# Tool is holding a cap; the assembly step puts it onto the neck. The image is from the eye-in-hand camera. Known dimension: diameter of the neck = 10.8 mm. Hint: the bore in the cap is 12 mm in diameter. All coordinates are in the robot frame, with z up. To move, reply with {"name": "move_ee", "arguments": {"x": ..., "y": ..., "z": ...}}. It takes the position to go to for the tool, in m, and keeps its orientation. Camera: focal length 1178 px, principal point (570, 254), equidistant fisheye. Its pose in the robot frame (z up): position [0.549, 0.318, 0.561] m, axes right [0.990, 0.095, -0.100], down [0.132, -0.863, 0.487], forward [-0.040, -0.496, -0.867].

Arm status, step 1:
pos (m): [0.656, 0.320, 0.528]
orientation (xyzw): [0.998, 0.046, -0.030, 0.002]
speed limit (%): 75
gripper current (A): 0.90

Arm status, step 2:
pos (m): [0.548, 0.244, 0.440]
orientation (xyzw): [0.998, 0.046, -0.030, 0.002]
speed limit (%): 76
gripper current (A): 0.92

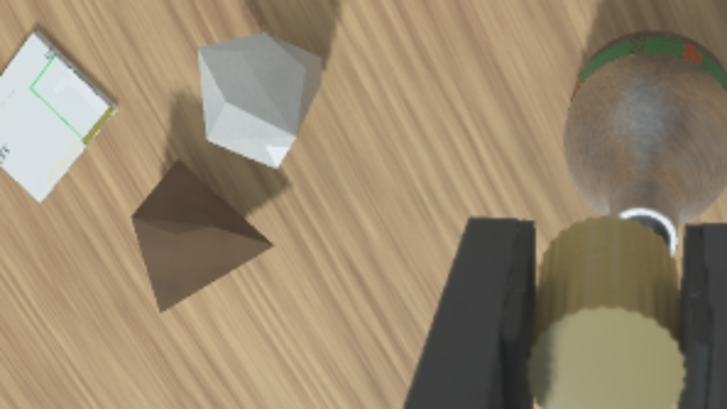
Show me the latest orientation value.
[0.998, 0.046, -0.030, 0.002]
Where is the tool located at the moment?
[0.548, 0.244, 0.440]
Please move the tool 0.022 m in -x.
{"name": "move_ee", "arguments": {"x": 0.526, "y": 0.244, "z": 0.440}}
